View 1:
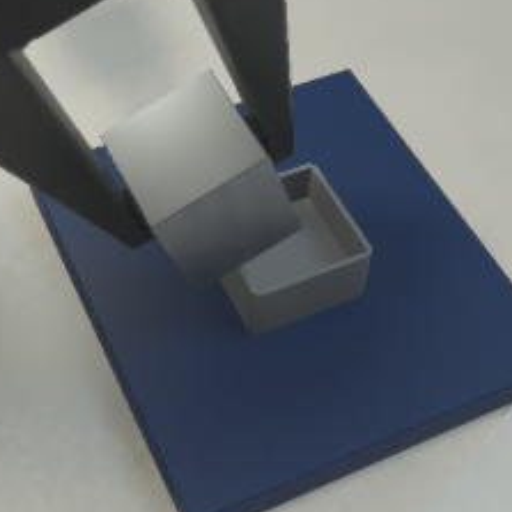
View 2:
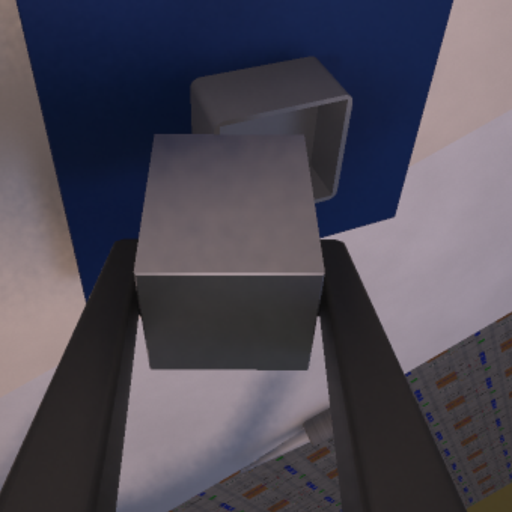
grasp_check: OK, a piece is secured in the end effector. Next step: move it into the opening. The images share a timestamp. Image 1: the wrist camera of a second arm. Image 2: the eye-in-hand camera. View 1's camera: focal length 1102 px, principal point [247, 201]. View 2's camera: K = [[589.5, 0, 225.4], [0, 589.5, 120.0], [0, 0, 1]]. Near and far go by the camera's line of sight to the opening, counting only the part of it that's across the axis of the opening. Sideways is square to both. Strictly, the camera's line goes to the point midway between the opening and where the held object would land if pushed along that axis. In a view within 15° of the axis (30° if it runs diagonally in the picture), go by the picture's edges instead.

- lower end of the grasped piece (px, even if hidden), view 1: [223, 216]
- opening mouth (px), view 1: [285, 226]
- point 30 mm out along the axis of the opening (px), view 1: [292, 161]
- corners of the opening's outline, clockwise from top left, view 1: [205, 202], [311, 166], [368, 250], [258, 292]
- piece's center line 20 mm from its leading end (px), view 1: [204, 183]
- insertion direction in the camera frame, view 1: [-0.04, 0.64, 0.77]
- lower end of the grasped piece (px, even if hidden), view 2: [229, 185]
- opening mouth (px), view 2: [281, 164]
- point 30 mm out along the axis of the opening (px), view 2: [330, 240]
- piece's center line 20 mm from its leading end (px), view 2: [229, 246]
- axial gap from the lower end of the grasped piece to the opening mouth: 8 mm
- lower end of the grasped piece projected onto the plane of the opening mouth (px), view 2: [218, 165]
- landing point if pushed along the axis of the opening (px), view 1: [222, 233]

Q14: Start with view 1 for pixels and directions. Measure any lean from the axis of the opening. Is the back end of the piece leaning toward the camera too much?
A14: Yes

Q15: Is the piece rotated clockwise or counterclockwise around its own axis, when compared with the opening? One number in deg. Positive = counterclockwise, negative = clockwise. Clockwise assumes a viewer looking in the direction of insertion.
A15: 1

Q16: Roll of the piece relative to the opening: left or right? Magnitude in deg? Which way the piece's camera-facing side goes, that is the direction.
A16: 1° right

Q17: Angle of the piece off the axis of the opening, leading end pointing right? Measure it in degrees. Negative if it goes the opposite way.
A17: 17

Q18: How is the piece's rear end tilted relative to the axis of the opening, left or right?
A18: left

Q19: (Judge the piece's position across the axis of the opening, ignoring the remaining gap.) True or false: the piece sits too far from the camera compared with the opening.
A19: False

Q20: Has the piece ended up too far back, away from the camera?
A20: No

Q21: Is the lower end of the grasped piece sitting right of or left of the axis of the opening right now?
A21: left

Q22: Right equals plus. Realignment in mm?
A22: 19 mm
